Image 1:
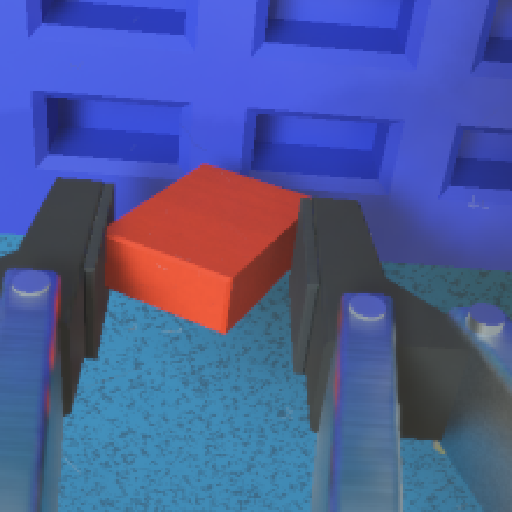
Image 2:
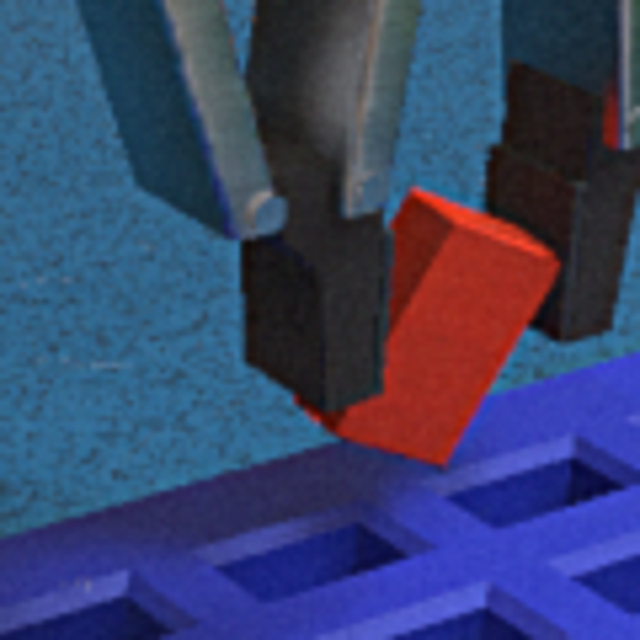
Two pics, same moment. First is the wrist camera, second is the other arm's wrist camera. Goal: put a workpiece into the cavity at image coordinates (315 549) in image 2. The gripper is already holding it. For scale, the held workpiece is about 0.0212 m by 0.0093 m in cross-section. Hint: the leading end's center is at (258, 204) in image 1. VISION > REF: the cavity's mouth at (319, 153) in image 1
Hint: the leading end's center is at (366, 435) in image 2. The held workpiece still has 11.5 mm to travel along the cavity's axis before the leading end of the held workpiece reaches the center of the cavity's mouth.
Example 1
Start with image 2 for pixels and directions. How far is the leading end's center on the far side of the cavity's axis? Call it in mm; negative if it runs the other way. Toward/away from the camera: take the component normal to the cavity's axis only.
10.0
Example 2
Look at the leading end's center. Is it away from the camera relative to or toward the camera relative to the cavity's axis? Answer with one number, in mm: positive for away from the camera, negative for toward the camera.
10.0
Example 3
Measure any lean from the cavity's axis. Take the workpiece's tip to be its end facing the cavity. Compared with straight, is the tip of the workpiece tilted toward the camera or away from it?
The tip is tilted 13° toward the camera.
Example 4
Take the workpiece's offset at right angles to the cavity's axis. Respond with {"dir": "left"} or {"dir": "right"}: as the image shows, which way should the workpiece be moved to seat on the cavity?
{"dir": "left"}
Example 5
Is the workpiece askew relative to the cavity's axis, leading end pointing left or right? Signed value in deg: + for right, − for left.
-25
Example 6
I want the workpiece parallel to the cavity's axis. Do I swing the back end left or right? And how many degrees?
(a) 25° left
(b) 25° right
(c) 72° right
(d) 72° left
a
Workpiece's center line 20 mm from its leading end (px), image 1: (199, 252)
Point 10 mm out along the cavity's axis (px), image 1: (323, 183)
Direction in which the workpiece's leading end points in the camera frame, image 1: [0.45, -0.40, 0.79]
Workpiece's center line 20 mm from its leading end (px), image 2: (444, 299)
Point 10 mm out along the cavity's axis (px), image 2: (319, 479)
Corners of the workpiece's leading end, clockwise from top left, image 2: (294, 404), (398, 434), (437, 466), (332, 436)
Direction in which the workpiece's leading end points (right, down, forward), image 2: [-0.45, 0.86, 0.26]
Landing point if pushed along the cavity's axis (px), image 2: (360, 515)
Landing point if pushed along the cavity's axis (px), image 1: (257, 169)
